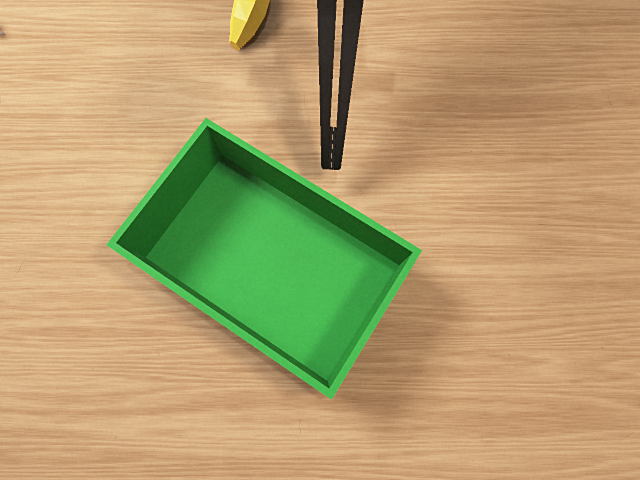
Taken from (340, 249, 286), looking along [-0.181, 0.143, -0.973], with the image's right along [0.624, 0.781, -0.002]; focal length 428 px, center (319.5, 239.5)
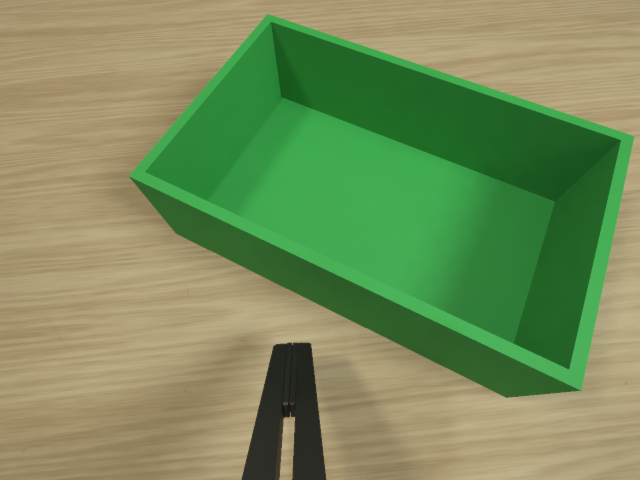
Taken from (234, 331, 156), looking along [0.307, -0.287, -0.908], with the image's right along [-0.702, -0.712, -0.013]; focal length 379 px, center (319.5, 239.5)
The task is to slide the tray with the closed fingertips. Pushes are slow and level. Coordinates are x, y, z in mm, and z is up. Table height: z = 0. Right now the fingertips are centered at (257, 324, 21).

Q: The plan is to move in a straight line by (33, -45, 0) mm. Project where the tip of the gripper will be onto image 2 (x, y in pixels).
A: (319, 209)

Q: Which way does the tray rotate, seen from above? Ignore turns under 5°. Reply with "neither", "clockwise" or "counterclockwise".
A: clockwise

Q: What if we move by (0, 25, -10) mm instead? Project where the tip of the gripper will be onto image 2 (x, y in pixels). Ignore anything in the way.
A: (242, 404)

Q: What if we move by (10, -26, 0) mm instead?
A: (325, 279)

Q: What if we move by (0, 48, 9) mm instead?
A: (168, 463)
